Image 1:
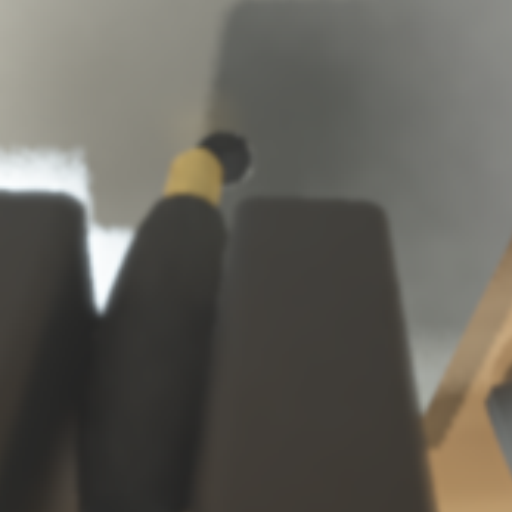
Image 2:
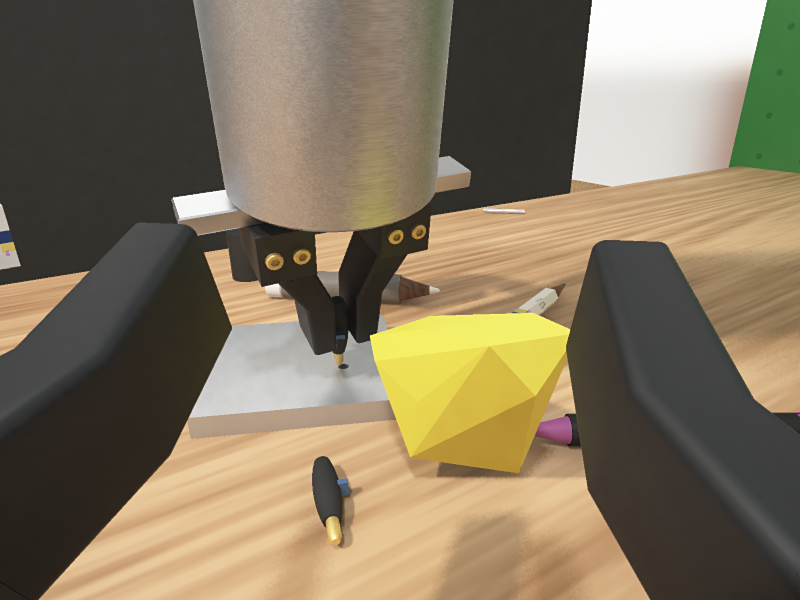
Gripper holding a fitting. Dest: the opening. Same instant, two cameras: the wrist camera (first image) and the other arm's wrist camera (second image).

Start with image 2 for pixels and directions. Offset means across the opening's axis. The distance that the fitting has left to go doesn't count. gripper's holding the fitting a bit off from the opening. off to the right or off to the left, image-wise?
to the left

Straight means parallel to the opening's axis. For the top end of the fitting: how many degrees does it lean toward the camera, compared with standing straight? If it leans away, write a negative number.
+14.4°

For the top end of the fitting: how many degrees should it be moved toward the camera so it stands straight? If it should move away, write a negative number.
-14.4°
